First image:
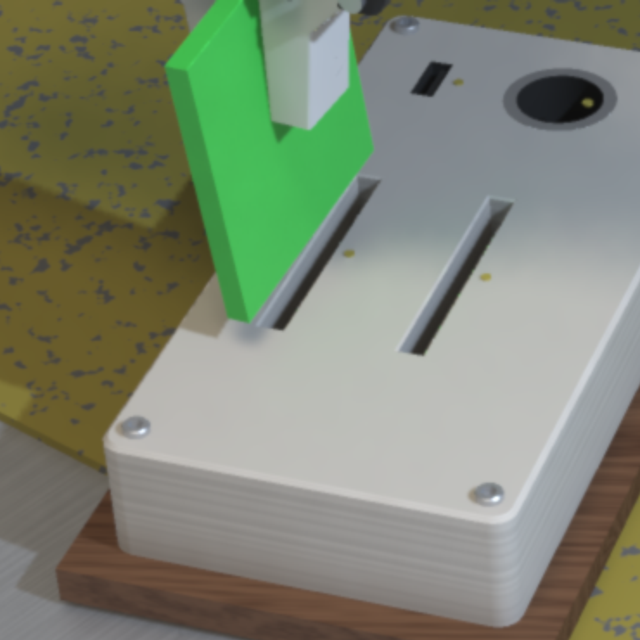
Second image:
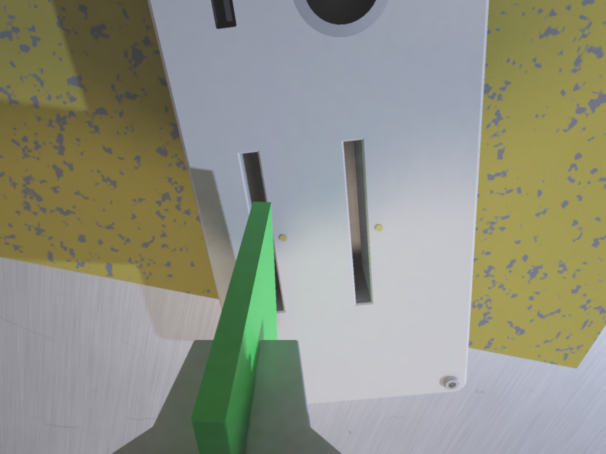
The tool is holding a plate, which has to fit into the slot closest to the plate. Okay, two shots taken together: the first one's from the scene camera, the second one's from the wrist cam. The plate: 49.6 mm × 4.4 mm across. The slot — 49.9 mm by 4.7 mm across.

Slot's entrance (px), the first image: (321, 249)
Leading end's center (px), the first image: (302, 233)
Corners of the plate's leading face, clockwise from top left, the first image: (353, 146), (374, 151), (249, 324), (228, 319)
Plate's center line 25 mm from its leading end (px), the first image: (278, 125)
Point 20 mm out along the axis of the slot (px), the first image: (312, 158)
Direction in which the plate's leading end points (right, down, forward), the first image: [0.11, 0.68, 0.73]
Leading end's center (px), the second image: (266, 282)
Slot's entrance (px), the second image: (263, 239)
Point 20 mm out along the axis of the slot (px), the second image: (256, 277)
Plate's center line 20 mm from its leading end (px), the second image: (257, 338)
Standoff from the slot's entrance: 9 mm
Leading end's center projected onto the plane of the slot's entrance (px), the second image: (269, 265)
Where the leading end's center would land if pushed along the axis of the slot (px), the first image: (306, 275)
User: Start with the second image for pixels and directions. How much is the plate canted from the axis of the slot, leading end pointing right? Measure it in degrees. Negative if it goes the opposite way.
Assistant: 1
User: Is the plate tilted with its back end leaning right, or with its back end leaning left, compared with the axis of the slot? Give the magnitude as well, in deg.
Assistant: 1° left
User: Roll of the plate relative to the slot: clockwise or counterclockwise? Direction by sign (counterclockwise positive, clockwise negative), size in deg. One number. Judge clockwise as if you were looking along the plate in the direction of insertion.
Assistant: -7
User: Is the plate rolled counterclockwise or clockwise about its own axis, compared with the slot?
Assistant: Clockwise
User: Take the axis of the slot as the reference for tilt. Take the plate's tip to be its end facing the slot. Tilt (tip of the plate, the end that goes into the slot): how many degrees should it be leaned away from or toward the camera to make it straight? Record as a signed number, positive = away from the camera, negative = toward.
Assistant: 8°
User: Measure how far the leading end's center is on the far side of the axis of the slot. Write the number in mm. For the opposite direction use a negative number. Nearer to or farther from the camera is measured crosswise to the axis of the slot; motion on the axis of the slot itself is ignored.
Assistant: 8
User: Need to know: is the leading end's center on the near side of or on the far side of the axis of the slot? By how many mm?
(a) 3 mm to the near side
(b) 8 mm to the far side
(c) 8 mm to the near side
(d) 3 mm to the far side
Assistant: b
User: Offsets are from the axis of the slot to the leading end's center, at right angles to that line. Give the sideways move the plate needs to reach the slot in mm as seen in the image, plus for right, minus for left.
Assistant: -3 mm
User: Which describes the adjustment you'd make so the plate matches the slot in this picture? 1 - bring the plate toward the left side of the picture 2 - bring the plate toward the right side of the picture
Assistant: 1
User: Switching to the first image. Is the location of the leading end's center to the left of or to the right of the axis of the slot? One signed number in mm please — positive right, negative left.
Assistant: -3
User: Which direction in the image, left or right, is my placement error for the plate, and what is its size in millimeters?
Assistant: Left, 3 mm
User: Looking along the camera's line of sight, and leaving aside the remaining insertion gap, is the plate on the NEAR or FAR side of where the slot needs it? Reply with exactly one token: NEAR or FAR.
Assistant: NEAR
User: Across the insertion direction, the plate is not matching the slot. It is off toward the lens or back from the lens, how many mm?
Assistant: Toward the lens, 8 mm.
